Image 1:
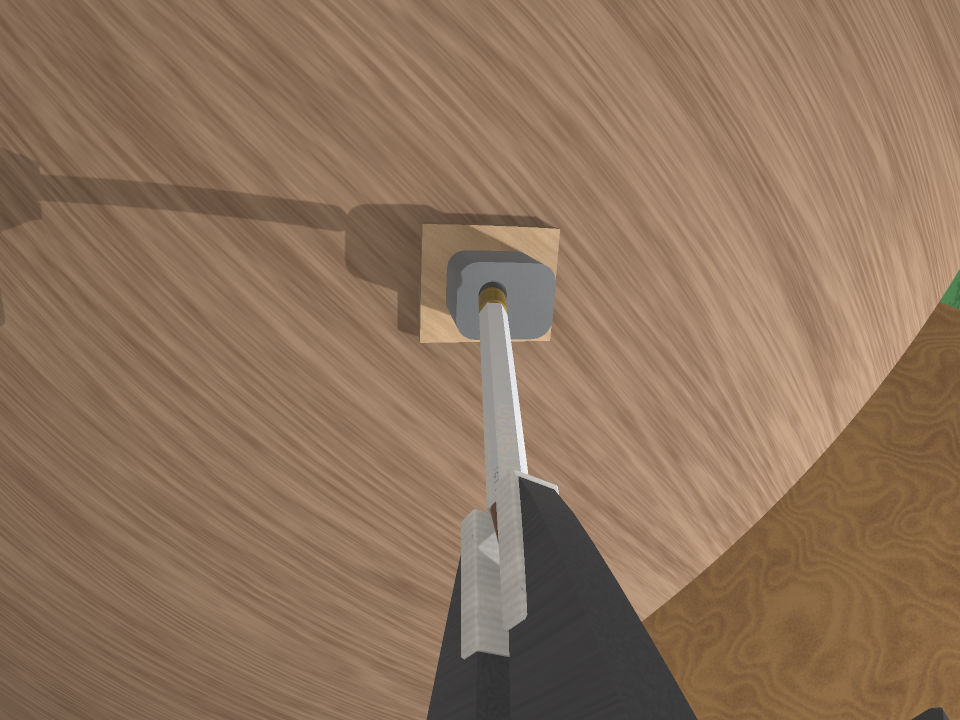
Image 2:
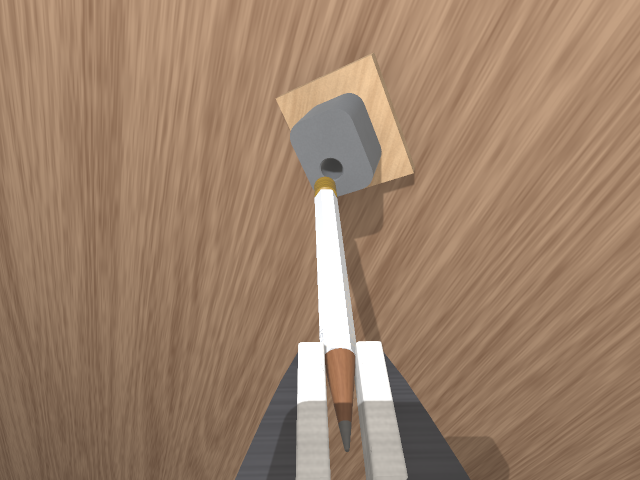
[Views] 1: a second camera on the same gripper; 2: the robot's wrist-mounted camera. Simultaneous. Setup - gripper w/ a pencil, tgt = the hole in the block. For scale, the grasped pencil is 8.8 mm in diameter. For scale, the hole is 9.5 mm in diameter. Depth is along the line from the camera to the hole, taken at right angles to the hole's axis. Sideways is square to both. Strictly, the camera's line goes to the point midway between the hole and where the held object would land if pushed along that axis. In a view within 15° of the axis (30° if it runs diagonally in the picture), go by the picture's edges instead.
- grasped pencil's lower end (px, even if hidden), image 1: (491, 297)
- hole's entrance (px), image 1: (492, 295)
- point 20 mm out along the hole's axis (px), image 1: (506, 310)
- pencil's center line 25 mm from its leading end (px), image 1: (495, 338)
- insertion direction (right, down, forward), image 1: [-0.20, -0.35, 0.91]
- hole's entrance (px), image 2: (331, 169)
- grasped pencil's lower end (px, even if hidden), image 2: (324, 185)
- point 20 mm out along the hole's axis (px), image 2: (319, 189)
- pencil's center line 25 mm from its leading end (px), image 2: (327, 218)
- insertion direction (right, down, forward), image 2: [0.26, -0.51, 0.82]
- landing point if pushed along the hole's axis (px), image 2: (330, 175)
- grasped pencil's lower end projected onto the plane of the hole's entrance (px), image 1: (485, 291)
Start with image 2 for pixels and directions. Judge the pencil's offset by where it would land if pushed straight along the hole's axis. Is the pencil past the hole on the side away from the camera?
Yes
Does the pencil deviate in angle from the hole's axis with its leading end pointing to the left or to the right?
left
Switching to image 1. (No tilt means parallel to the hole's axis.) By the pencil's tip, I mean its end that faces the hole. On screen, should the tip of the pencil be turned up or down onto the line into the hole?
down
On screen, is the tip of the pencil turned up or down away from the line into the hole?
up
